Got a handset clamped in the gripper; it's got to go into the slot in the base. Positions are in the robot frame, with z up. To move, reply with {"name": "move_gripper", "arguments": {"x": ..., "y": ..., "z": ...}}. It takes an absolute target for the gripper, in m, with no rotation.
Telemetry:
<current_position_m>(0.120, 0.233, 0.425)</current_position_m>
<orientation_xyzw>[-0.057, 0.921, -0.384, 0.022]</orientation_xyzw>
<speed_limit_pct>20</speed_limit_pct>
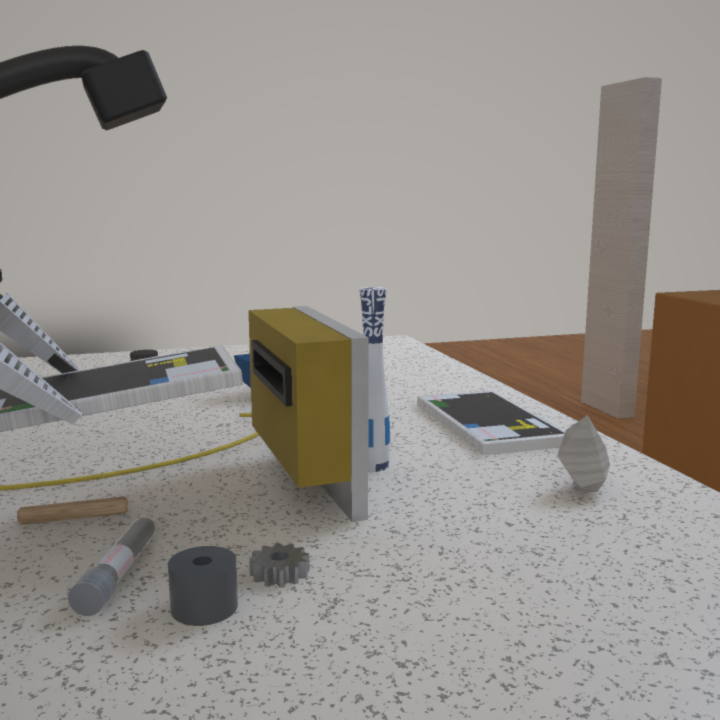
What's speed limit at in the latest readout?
20%

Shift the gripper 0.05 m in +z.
{"name": "move_gripper", "arguments": {"x": 0.120, "y": 0.233, "z": 0.475}}
